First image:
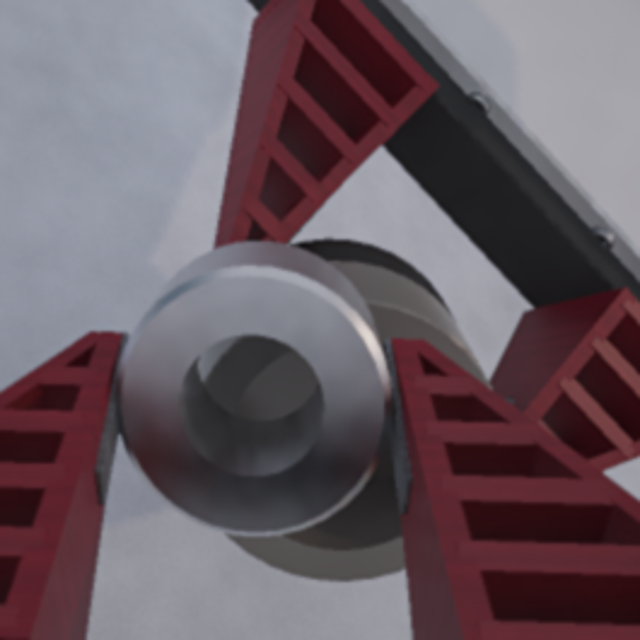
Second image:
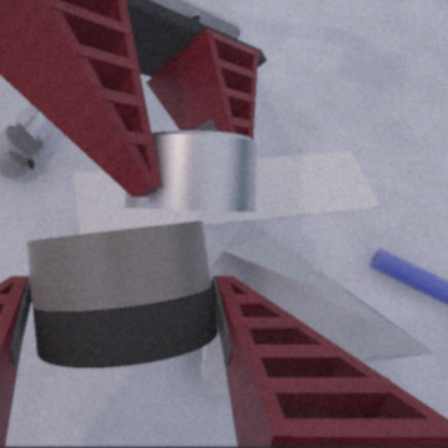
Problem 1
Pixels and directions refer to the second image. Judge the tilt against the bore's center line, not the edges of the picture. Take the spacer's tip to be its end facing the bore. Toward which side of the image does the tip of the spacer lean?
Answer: Left

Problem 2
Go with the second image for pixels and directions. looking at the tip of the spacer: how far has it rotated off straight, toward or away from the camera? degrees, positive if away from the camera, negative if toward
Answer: +2°

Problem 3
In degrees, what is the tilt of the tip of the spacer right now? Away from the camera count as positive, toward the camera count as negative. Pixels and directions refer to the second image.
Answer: +2°

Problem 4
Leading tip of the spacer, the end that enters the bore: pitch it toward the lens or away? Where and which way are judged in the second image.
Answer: Toward the lens

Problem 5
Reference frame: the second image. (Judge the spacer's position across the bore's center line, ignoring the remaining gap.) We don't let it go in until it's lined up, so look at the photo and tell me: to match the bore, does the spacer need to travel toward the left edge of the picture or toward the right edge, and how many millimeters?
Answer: Toward the left edge, 20.6 mm

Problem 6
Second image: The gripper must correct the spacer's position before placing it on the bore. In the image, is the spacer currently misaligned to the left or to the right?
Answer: To the right
